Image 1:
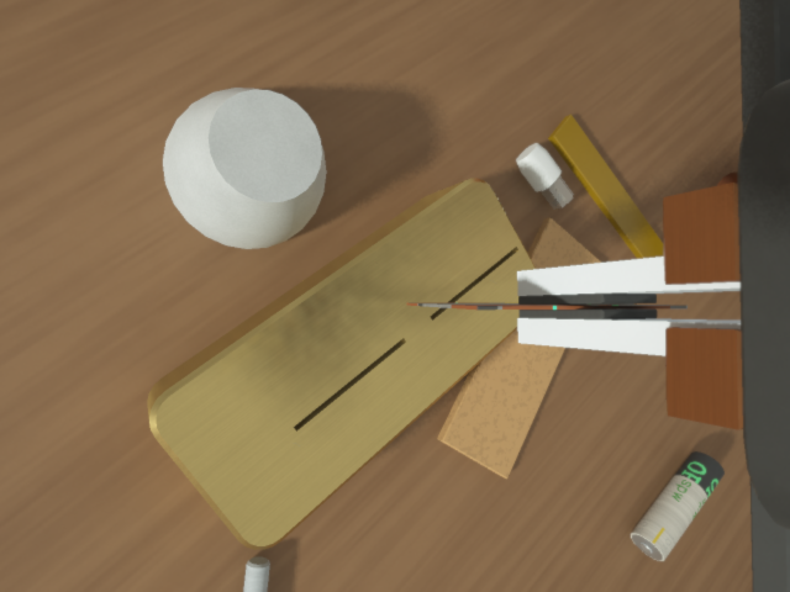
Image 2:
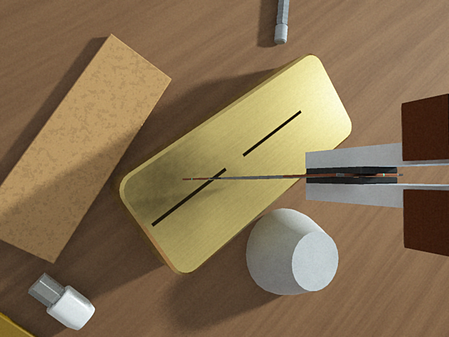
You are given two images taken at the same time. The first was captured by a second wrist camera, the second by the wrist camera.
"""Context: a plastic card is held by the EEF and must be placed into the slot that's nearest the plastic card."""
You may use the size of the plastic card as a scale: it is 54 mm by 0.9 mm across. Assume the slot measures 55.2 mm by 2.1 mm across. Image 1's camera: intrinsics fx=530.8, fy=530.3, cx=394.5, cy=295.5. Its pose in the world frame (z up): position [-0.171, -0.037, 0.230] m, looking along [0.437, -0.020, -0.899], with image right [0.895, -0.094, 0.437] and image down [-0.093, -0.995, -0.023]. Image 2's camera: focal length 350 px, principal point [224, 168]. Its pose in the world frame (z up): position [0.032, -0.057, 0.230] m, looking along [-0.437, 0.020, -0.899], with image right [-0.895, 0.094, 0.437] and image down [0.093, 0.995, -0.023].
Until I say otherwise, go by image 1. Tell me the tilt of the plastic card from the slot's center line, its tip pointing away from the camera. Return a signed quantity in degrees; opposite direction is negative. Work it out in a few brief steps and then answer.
If it were straight, the plastic card would be seen about 34° from end-on
It's seen about 18° from end-on
Its tail end leans 34 - 18 = 16° closer to the camera, so its tip points farther from the camera
Answer: 16
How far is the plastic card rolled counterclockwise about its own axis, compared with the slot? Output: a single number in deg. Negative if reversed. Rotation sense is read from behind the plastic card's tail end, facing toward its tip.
-35
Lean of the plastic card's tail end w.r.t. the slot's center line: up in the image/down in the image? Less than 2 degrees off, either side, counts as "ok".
ok
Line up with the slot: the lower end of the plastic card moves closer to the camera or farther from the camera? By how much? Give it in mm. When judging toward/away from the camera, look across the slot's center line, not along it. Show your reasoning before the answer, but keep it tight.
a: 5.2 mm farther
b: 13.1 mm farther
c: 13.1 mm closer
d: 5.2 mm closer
Image 1: tip at [473, 303], slot at [476, 281]
Image 2: tip at [222, 178], slot at [190, 195]
Let g be the gap along the axis, d the offset away from image 1's camera, and s the offset downward in image 1
s ≈ 9.1 mm
In image 1 it looks -1.9 mm out along the axis: 0.57 g + 0.82 d - 0.03 s = -1.9
In image 2 it looks 15.9 mm out along the axis: 0.35 g - 0.92 d - 0.19 s = 15.9
Solving: g = 16.0 mm, d = -13.1 mm
Answer: b
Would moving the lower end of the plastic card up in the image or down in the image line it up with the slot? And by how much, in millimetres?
up, 9.1 mm
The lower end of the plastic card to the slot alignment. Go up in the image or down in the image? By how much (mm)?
up, 9.1 mm
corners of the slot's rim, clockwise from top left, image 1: [430, 316], [516, 246], [518, 250], [432, 320]
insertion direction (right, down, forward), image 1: [-0.44, 0.02, 0.90]
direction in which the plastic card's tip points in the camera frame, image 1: [-0.17, 0.00, 0.99]
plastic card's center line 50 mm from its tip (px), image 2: [295, 176]
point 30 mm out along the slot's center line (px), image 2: [211, 198]
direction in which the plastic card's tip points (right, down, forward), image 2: [-0.67, 0.04, 0.74]
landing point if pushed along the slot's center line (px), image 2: [210, 178]
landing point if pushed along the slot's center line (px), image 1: [451, 304]
